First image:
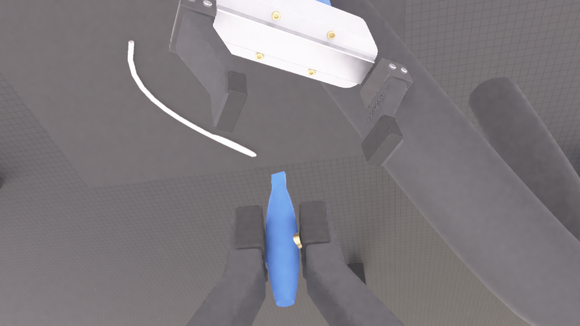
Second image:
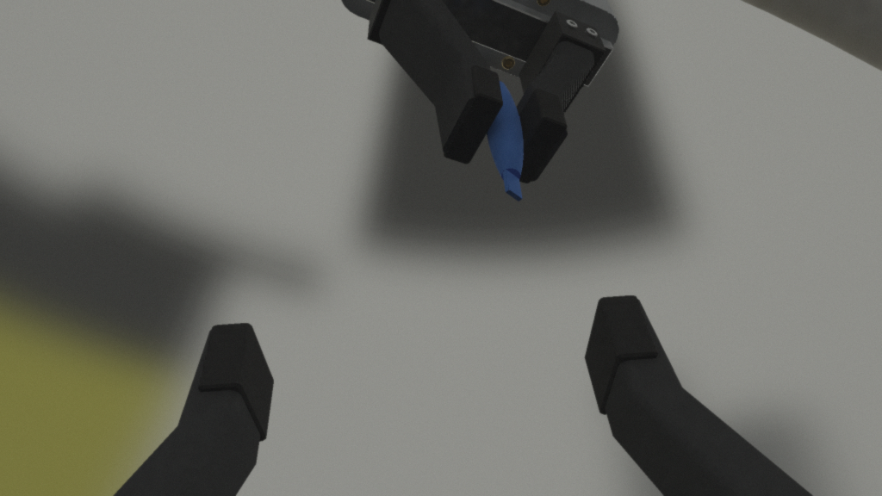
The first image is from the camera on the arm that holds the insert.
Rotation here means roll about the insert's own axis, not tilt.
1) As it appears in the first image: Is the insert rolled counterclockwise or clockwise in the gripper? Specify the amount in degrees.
Counterclockwise, 18 deg
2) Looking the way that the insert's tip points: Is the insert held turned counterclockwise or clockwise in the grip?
Counterclockwise
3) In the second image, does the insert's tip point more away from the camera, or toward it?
Toward
